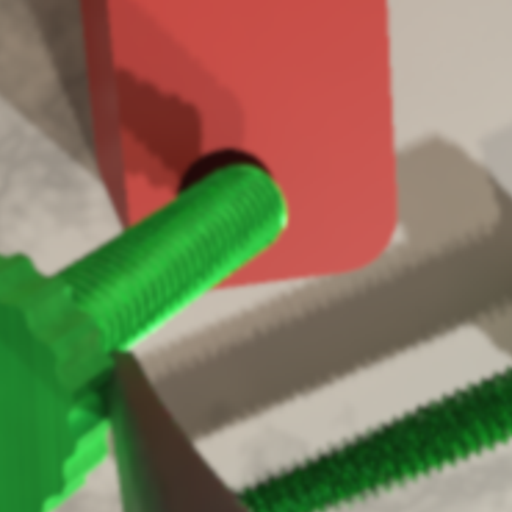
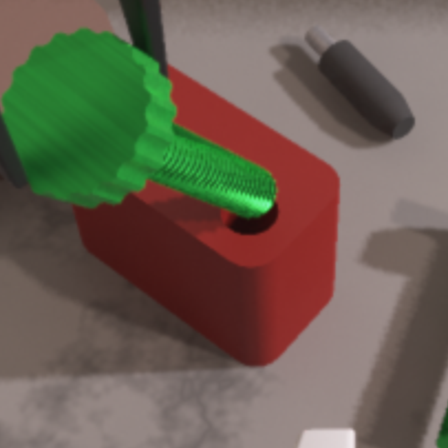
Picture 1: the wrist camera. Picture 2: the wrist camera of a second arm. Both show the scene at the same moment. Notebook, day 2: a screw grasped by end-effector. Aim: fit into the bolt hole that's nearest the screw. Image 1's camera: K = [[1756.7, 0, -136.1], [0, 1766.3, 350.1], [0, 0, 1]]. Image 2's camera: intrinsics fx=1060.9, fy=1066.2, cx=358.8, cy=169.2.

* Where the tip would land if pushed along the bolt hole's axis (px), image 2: (254, 207)
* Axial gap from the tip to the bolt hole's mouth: 4.9 mm
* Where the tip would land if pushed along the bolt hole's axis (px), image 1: (237, 196)
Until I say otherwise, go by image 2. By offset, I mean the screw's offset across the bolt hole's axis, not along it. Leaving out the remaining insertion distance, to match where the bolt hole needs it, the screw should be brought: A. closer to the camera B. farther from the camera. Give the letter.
A
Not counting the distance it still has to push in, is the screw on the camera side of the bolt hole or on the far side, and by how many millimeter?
On the far side, 0.9 mm.
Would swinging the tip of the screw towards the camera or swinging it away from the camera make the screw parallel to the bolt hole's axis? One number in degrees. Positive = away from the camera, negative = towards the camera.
-25
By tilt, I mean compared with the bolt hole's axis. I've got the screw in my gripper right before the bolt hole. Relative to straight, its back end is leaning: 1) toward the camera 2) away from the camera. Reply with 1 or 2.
1
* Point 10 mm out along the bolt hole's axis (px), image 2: (248, 179)
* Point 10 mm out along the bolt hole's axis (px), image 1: (242, 221)
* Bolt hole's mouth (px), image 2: (249, 211)
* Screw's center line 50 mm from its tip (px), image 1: (17, 360)
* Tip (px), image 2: (253, 192)
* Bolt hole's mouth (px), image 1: (225, 196)
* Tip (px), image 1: (245, 207)
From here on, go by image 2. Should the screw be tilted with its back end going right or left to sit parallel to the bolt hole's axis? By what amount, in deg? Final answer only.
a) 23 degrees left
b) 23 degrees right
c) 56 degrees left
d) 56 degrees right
b
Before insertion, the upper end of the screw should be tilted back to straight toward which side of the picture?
Right
